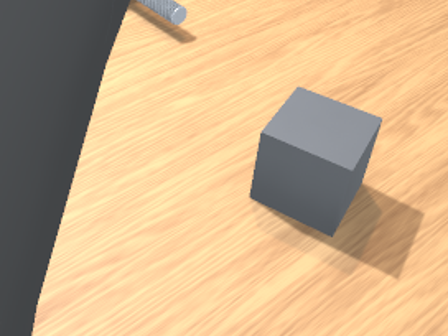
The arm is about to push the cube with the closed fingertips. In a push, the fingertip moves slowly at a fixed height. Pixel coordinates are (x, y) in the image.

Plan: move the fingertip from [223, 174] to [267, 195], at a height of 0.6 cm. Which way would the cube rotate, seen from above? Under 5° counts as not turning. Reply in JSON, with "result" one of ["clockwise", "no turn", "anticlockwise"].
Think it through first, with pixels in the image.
In the image, it goes mostly right.
The center of mass is at [314, 158]. Projected to the push's height, it's at [308, 182].
The push's line passes below the center of mass.
Pushing right, below the center of mass, turns it counterclockwise.
Answer: {"result": "anticlockwise"}
